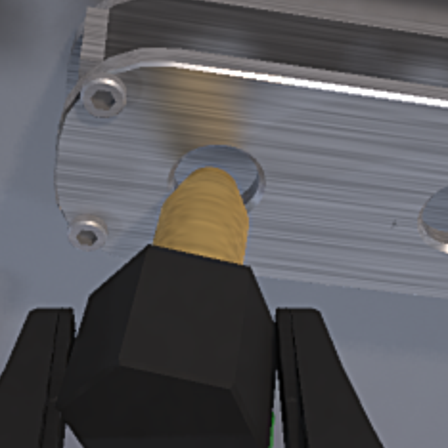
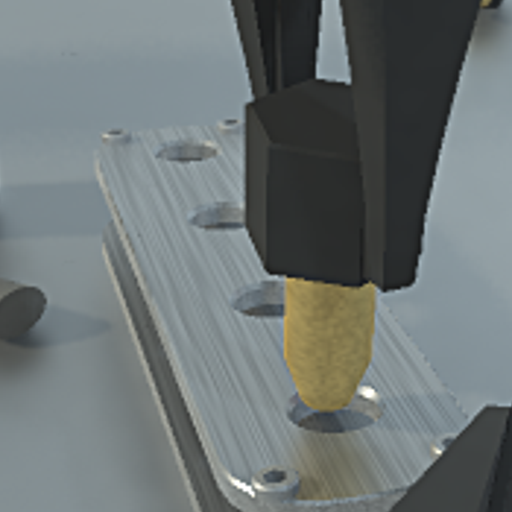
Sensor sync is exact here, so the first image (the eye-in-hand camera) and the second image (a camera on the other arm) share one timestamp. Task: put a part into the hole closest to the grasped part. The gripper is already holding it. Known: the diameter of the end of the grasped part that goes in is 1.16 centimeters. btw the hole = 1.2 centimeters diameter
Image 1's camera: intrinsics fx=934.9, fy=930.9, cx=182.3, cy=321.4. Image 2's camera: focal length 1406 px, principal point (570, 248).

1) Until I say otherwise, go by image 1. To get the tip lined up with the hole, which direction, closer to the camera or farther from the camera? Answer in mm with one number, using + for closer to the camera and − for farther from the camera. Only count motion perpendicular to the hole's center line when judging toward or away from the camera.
-1.7
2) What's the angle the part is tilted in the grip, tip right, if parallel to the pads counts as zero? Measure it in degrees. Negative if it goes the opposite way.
8
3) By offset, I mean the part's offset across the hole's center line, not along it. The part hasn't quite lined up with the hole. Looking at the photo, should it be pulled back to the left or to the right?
It should be pulled back to the right.
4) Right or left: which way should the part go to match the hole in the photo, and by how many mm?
Right, 0.7 mm
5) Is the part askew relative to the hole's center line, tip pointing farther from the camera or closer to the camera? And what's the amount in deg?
farther, 1 deg
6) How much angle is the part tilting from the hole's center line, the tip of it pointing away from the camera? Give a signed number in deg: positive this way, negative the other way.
1
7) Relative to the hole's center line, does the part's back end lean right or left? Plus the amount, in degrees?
left, 8 deg
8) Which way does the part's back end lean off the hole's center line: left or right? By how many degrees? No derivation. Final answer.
left, 8 deg
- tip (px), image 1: (211, 188)
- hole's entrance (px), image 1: (216, 185)
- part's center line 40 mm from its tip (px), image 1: (164, 418)
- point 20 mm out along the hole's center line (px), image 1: (220, 285)
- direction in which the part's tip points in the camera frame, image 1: [0.14, -0.71, 0.69]
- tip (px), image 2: (326, 395)
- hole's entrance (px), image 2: (335, 407)
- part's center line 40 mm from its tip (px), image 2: (337, 130)
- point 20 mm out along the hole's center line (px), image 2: (332, 274)
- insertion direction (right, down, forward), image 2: [-0.05, 0.92, 0.40]
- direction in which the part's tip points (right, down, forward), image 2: [-0.12, 0.85, 0.51]
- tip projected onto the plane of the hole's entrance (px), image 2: (326, 412)
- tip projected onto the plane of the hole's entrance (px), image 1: (210, 175)
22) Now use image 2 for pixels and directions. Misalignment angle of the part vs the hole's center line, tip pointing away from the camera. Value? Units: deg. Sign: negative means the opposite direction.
8
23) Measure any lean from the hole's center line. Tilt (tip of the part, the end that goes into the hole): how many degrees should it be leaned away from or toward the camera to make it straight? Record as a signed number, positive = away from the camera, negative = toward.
-8°
